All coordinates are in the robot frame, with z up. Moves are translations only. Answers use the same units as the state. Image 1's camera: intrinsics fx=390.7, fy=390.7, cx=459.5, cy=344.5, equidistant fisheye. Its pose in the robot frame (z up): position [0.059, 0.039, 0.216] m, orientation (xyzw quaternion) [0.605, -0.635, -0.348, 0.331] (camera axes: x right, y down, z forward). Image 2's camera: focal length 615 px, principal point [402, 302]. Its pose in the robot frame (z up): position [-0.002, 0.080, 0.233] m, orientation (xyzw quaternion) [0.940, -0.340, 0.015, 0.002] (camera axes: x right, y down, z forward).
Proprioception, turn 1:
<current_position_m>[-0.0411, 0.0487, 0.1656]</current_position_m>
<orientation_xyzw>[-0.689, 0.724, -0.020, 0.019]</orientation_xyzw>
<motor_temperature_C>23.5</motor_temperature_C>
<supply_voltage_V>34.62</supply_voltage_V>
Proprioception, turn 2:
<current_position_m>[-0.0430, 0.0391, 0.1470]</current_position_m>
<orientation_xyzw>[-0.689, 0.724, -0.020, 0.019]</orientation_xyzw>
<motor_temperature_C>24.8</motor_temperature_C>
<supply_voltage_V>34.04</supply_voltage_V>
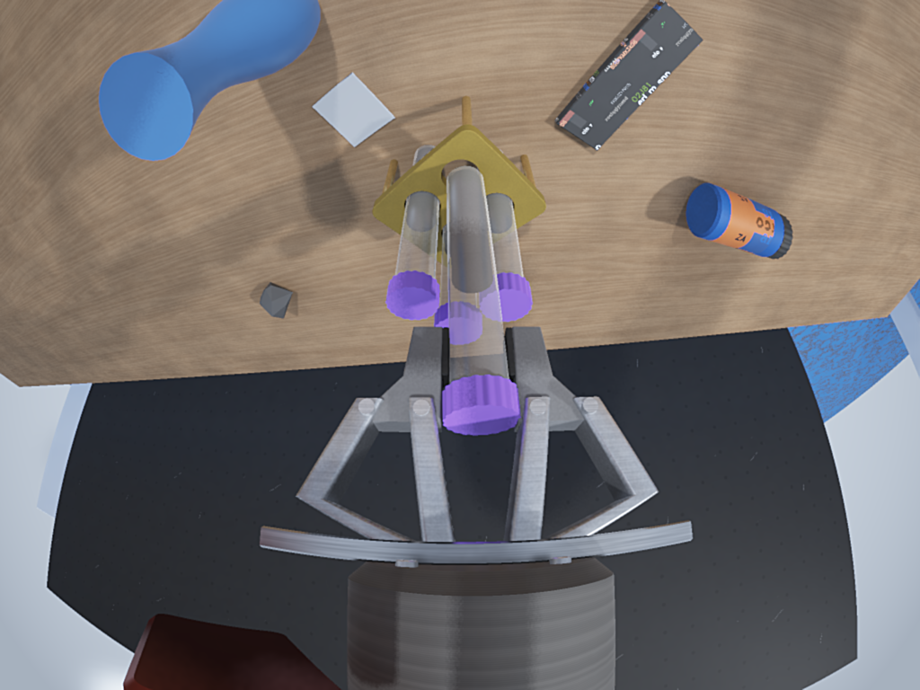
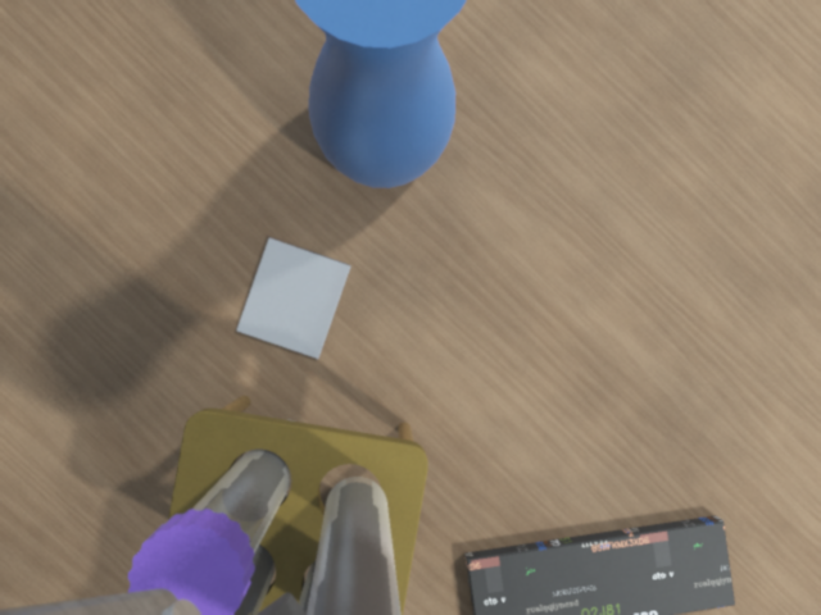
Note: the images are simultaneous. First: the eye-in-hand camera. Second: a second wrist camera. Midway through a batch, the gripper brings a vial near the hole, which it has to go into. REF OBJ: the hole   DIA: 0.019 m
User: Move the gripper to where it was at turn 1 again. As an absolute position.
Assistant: [-0.0411, 0.0487, 0.1656]

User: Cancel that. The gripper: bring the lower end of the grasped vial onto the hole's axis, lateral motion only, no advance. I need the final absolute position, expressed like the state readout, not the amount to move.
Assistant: [-0.0443, 0.0412, 0.1470]
